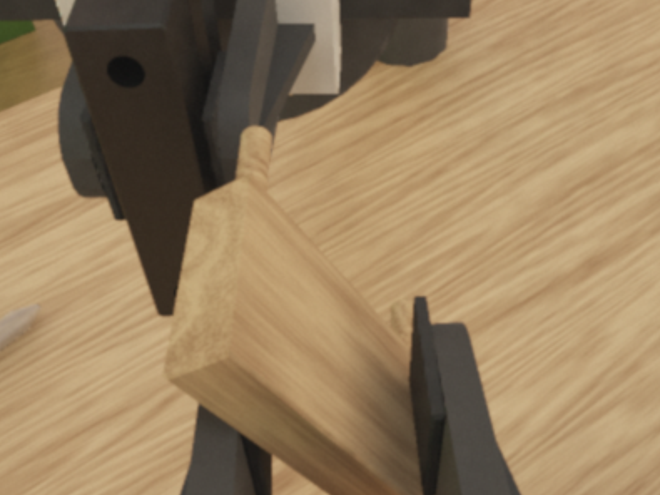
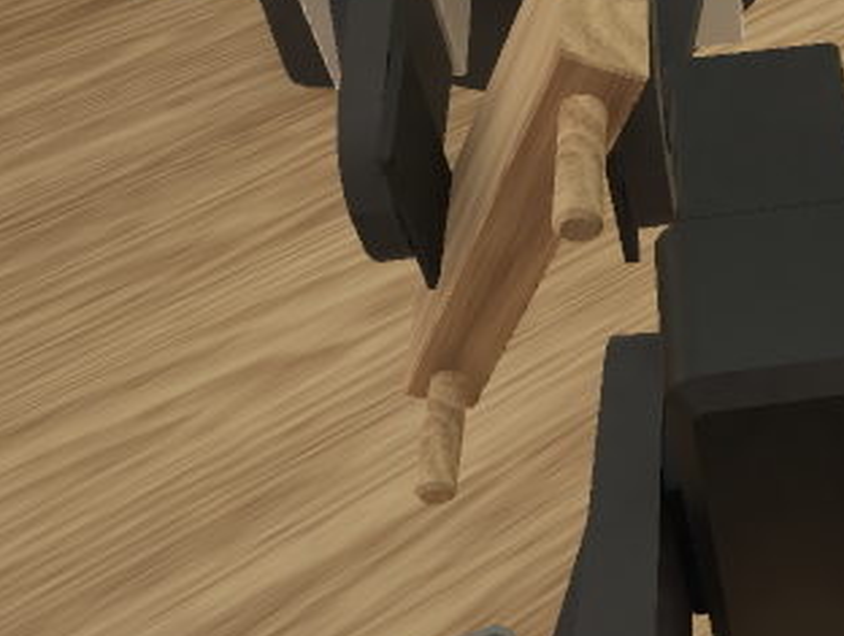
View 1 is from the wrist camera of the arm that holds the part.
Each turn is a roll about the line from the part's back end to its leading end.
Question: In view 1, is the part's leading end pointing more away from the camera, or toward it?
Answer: Away

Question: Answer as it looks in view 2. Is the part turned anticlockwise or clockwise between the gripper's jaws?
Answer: Clockwise
